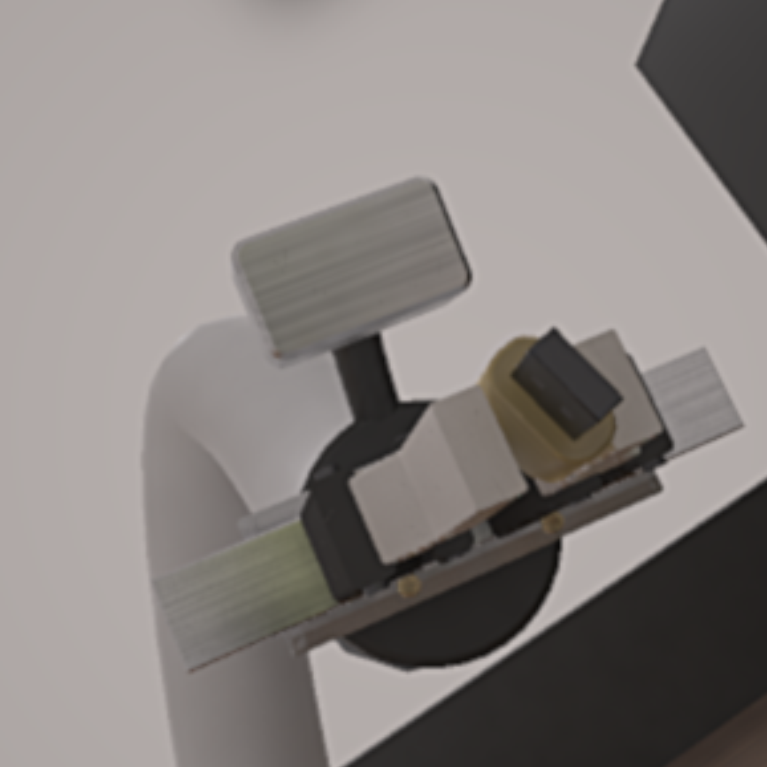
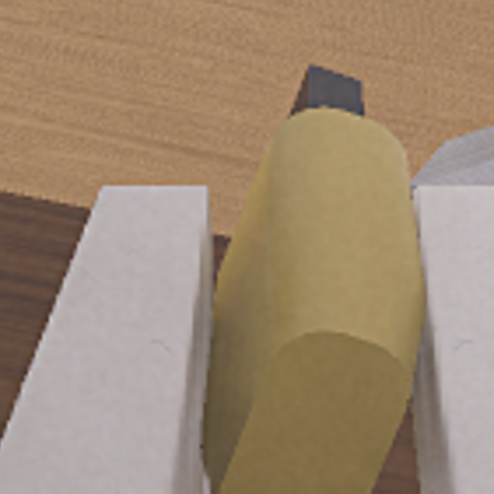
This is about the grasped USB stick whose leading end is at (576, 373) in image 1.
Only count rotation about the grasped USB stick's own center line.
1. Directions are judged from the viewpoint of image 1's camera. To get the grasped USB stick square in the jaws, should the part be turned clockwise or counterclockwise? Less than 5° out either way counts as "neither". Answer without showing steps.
Clockwise

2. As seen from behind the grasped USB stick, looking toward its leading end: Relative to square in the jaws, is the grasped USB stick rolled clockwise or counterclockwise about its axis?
Clockwise

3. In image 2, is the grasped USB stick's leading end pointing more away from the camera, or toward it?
Away

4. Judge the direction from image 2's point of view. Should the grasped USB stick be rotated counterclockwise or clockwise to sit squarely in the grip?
Counterclockwise
